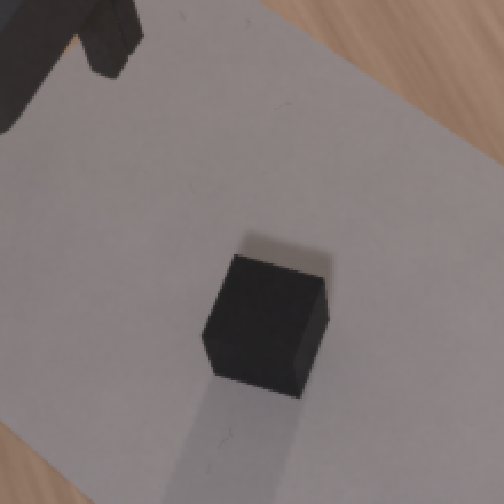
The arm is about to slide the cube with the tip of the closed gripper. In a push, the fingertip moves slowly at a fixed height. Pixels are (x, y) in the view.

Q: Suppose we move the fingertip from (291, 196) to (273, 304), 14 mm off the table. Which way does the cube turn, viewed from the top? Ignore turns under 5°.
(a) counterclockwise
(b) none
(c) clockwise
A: b
